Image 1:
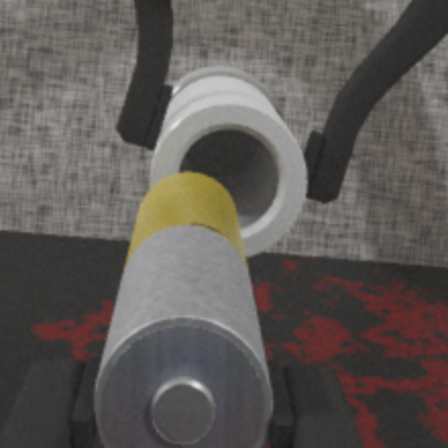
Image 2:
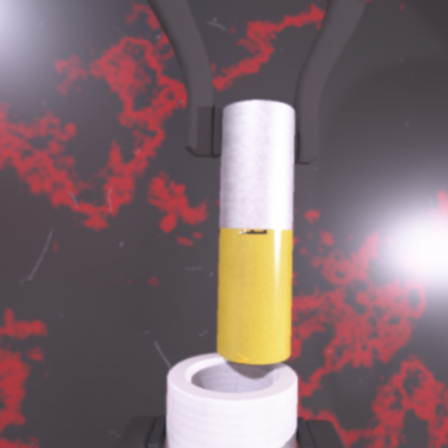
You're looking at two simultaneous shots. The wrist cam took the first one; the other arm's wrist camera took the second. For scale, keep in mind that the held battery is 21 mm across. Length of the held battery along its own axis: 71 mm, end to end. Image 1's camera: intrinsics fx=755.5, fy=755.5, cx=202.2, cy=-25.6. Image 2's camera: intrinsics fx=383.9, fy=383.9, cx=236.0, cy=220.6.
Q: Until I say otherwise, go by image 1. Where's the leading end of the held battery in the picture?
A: (187, 222)

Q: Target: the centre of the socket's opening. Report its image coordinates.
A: (228, 181)

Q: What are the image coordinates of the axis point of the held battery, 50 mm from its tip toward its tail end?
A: (185, 330)

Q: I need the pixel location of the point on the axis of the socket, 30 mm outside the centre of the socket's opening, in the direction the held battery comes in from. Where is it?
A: (236, 225)

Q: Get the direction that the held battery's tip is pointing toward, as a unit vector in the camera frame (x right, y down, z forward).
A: [-0.01, 0.02, 1.00]

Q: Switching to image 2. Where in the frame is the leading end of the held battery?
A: (253, 352)

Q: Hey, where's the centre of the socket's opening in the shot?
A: (232, 372)

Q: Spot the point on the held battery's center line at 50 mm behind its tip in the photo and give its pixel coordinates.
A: (256, 179)

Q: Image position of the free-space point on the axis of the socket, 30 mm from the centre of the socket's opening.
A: (234, 258)

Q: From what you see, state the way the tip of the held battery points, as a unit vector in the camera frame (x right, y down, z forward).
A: [-0.02, 1.00, -0.02]

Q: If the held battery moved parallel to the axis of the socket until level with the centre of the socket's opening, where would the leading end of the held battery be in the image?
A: (253, 360)

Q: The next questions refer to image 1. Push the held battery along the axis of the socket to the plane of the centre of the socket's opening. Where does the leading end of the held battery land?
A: (187, 219)

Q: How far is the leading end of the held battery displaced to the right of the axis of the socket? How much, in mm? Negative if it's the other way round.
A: -9.2

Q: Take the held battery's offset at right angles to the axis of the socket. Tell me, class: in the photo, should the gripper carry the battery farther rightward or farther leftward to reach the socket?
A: It should carry it farther rightward.

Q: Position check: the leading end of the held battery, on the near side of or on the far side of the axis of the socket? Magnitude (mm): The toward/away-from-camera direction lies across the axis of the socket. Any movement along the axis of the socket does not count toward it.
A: far side, 7.2 mm

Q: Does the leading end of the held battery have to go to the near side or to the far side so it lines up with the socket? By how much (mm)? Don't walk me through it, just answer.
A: near side, 7.2 mm

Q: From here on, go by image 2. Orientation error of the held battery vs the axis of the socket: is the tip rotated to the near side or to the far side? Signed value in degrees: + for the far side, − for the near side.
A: 0

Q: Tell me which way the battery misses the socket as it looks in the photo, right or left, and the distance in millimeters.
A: Right, 5.6 millimeters

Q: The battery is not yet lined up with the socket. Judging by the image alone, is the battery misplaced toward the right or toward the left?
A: Toward the right
